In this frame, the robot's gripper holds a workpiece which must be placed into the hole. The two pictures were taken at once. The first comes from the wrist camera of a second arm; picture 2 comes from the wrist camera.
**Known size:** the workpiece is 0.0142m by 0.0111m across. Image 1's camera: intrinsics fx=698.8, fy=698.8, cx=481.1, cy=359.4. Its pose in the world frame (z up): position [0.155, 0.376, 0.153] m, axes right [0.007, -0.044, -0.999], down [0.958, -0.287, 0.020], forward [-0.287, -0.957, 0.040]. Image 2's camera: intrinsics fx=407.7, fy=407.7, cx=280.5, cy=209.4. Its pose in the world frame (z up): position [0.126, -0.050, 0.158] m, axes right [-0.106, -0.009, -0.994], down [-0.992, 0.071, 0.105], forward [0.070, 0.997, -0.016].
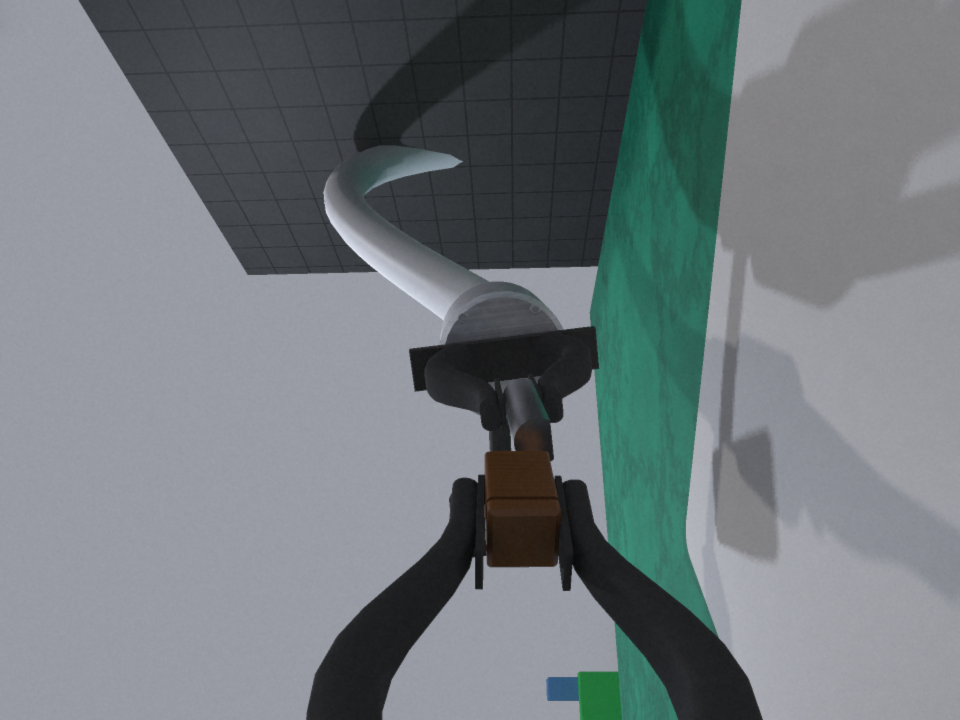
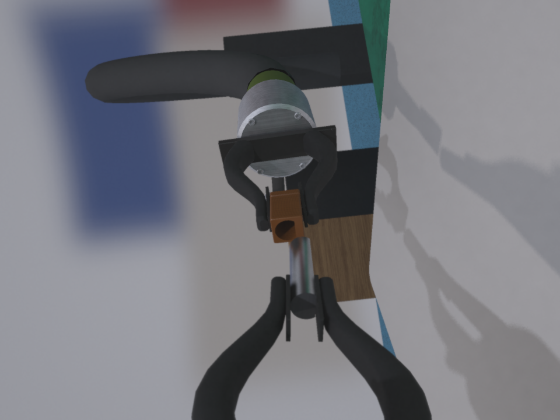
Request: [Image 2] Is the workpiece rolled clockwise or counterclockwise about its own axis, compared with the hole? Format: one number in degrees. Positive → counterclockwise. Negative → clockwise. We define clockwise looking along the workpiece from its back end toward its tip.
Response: -7
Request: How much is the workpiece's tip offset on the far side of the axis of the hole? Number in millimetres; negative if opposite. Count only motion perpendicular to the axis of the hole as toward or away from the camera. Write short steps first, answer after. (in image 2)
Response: Tip at (302, 247), hole at (287, 230)
Gap along the axis ≈ 8.1 mm
Pushed straight in, it lands at (301, 238)
Its miss has a component of 8.9 px away from the camera
Scale that way ≈ 1.36 px/mm
Offset = 8.9 / 1.36 = 6.5 mm
=> 6.5
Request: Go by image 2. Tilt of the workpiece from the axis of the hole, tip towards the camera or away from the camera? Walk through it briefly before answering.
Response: If it were straight, the workpiece would be seen about 42° from end-on
It's seen about 30° from end-on
Its back end leans 42 - 30 = 12° towards the camera, so its tip points away from the camera
=> Away
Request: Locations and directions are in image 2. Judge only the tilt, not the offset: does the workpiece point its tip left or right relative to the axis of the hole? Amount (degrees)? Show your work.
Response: Tip at (302, 247)
50 mm back along its center line: (306, 304)
If it were straight, that would be at (309, 322)
The difference has a component of 1.9 px left
At about 2.25 px/mm, that's 1.9 / 2.25 = 0.8 mm
Its back end leans asin(0.8 / 50) = 1° that way, so its tip points right
=> Right, 1 degree
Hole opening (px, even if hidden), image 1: (515, 477)
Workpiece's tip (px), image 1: (538, 441)
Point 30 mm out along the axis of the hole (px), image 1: (509, 425)
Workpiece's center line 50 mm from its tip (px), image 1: (522, 398)
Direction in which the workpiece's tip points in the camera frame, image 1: [0.03, 0.20, -0.98]
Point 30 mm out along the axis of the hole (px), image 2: (290, 268)
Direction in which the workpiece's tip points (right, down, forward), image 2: [0.01, -0.41, 0.91]
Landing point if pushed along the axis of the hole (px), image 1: (541, 456)
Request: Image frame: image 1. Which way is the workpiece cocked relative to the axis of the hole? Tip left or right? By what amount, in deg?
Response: Right, 3 degrees
